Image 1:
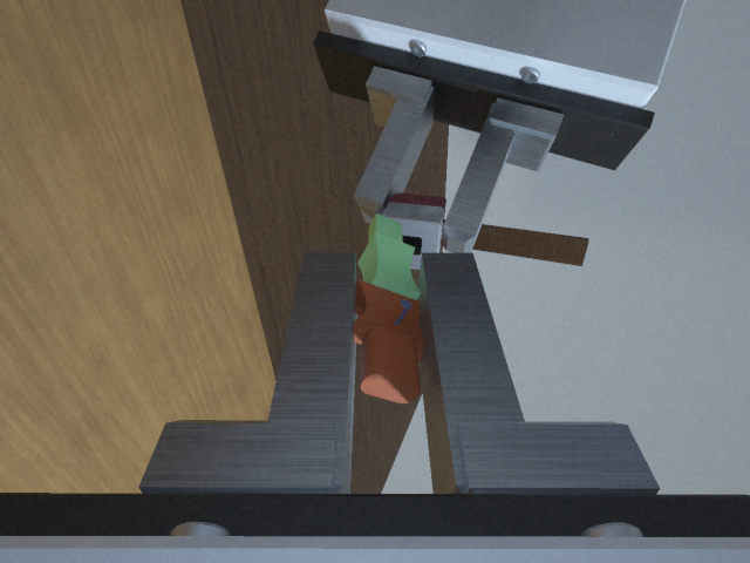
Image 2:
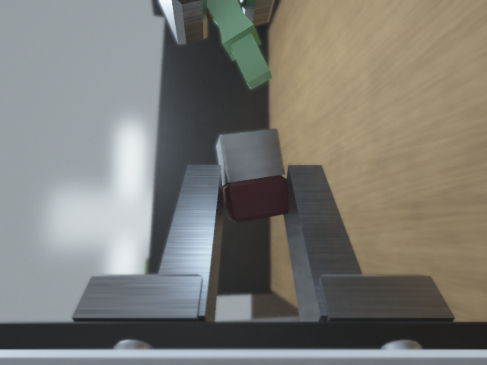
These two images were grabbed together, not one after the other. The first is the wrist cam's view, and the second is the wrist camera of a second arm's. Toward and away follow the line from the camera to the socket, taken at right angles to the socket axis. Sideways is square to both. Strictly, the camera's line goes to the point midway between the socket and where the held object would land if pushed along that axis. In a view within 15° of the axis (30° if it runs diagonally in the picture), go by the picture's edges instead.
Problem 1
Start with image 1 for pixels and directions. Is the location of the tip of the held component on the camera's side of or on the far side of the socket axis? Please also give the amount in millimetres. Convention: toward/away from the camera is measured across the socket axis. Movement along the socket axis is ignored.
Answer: camera's side, 8.1 mm
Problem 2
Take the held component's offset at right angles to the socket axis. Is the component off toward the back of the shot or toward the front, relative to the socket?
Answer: Toward the front
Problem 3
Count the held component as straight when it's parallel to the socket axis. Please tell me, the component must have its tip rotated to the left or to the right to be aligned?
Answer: To the right.
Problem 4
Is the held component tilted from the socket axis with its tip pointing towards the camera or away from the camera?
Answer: towards
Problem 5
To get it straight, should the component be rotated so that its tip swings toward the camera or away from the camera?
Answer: Away from the camera
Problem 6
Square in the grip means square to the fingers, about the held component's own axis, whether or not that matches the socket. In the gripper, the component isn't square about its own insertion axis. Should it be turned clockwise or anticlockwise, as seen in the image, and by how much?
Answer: anticlockwise, 24.7°
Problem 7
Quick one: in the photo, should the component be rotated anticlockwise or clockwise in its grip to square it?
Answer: It should be rotated anticlockwise in its grip.
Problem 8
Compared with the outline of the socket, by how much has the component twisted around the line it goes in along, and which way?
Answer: Clockwise, 24.7°.
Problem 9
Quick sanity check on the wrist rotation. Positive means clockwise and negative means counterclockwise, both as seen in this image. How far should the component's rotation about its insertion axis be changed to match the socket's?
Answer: -24.7°
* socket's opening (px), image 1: (407, 245)
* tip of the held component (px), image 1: (384, 225)
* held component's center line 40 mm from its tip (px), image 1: (389, 356)
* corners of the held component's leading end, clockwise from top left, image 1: (376, 212), (401, 222), (393, 237), (368, 227)
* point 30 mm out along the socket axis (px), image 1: (387, 301)
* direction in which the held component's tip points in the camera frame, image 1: [0.00, -0.64, 0.77]
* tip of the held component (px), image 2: (260, 80)
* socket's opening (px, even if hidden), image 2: (245, 137)
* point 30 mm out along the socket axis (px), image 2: (229, 40)
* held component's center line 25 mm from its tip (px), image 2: (224, 7)
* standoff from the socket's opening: 12.5 mm
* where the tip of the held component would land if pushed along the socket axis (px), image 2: (267, 126)
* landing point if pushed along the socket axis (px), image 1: (393, 208)
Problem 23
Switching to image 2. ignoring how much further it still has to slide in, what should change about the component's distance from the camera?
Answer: make it farther
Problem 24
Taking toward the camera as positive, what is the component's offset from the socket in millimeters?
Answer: 8.6 mm
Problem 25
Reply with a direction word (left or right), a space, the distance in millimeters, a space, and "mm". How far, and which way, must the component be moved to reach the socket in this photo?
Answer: left 6.7 mm
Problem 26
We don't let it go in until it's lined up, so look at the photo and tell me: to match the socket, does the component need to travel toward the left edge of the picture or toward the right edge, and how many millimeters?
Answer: Toward the left edge, 6.7 mm
